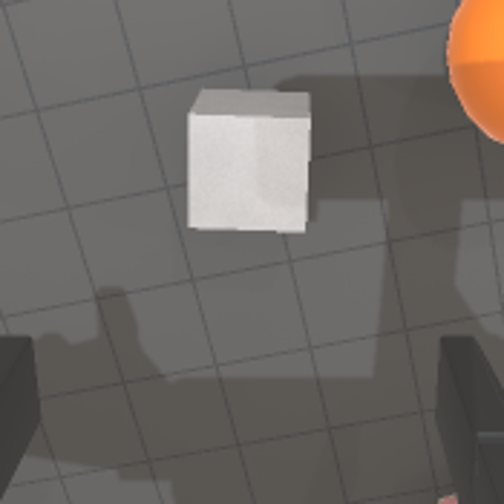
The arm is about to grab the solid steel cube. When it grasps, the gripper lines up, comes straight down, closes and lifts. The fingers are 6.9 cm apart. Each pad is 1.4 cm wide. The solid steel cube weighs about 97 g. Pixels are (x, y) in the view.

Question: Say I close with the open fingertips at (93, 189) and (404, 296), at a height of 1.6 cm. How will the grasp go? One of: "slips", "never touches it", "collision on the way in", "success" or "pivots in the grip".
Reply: slips
